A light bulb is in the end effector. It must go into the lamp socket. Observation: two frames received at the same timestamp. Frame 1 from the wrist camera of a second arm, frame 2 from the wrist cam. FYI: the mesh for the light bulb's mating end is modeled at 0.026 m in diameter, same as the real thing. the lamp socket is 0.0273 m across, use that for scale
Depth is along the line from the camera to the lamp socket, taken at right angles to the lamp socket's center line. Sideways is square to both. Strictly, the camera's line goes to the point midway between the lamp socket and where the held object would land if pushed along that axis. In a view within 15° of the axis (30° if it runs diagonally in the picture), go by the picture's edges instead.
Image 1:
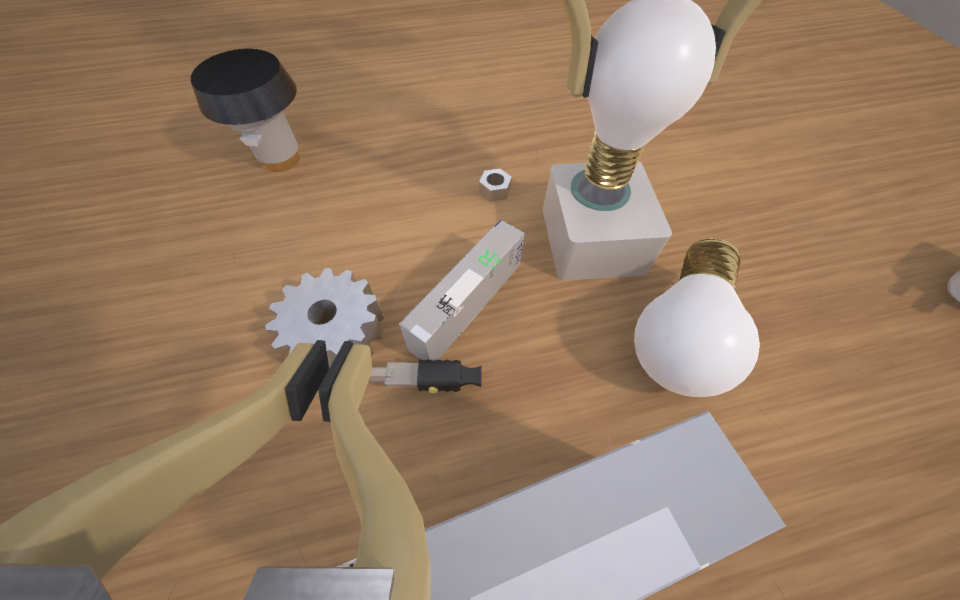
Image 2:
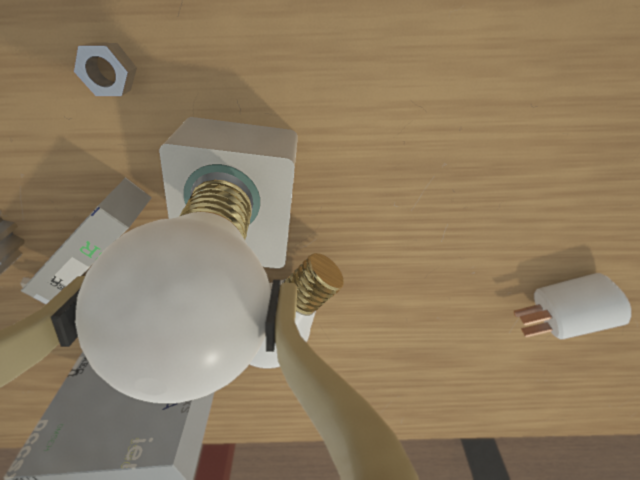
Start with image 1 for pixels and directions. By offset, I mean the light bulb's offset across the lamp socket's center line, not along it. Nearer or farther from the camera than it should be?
farther

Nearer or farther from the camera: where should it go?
nearer

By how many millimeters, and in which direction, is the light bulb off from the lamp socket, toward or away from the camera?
2.5 mm away from the camera
